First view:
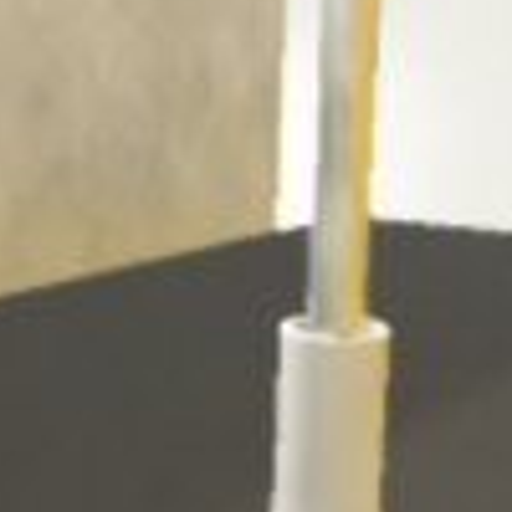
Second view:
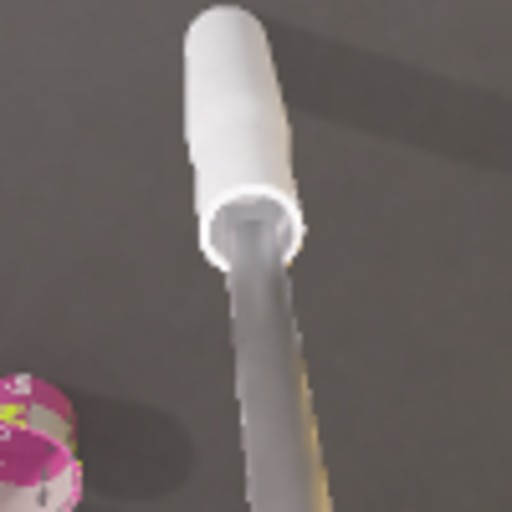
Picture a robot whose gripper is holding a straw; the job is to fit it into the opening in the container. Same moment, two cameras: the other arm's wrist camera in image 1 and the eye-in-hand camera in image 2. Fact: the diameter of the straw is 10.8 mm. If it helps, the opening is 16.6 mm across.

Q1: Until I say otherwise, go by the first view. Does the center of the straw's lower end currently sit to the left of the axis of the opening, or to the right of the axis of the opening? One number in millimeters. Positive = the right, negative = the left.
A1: 0.2
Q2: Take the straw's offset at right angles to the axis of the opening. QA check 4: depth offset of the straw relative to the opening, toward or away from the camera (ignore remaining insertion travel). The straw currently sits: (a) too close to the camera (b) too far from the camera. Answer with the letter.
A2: a
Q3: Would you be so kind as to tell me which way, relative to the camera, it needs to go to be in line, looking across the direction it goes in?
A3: Away from the camera
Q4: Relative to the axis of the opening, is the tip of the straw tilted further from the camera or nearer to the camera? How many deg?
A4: 0°
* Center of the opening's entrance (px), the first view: (335, 327)
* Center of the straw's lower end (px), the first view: (335, 329)
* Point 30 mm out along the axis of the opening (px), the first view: (342, 168)
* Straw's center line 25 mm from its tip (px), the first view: (341, 196)
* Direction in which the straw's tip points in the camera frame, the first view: [-0.02, 0.96, 0.27]
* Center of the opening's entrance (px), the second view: (251, 232)
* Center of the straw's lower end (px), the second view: (253, 244)
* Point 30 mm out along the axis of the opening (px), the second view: (263, 313)
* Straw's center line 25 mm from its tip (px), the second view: (262, 311)
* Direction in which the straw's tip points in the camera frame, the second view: [-0.09, -0.32, 0.94]
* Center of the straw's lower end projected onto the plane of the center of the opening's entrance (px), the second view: (253, 244)
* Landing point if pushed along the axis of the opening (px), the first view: (335, 330)
